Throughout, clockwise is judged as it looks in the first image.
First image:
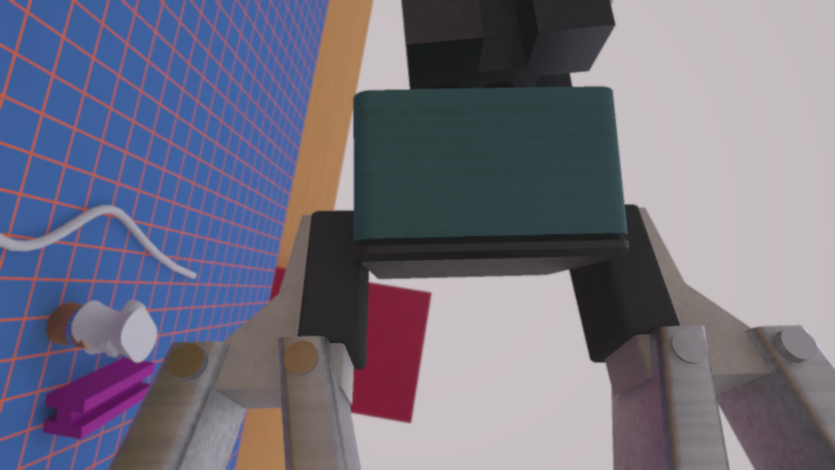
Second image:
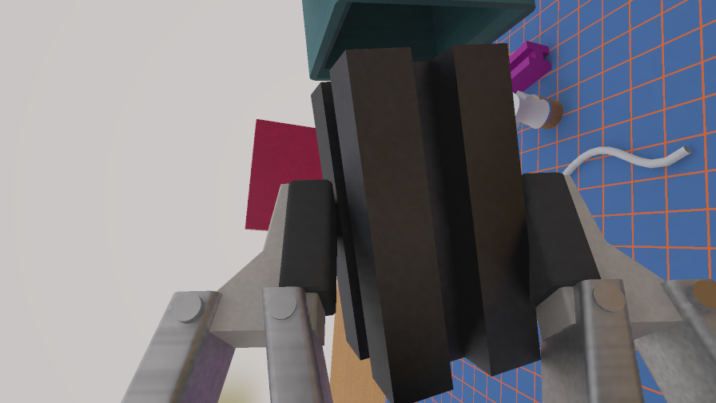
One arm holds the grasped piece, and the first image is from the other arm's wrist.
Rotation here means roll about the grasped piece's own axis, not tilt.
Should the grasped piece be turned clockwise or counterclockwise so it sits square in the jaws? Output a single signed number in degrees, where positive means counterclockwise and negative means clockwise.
-19
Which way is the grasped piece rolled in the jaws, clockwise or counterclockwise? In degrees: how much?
counterclockwise, 19°
